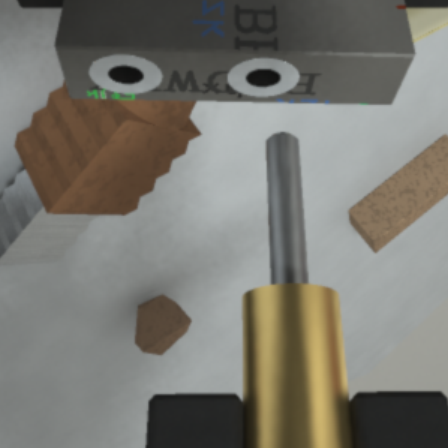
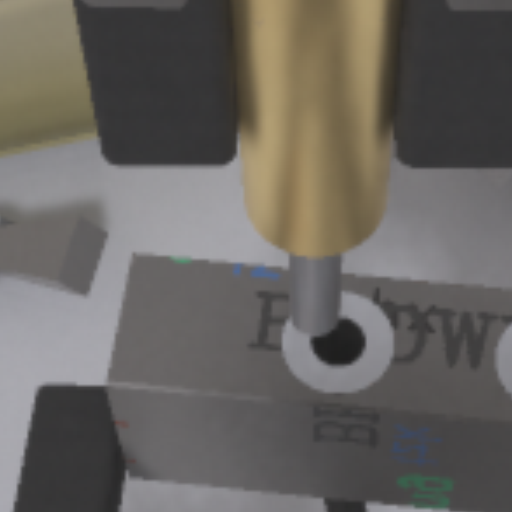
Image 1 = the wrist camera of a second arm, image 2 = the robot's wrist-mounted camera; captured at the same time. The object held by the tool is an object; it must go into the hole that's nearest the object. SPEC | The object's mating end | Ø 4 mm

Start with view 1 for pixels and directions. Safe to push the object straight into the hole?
Not yet. Move the object 2.0 mm left and 3.0 mm away from the camera. Then slide it straight in.
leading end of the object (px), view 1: [282, 137]
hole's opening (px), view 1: [263, 77]
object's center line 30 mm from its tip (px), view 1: [297, 437]
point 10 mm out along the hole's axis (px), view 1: [265, 146]
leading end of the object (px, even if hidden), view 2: [314, 316]
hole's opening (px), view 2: [338, 341]
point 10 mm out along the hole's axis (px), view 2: [340, 284]
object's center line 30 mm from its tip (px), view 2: [316, 91]
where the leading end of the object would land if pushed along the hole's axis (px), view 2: [314, 374]
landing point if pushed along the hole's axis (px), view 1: [278, 64]
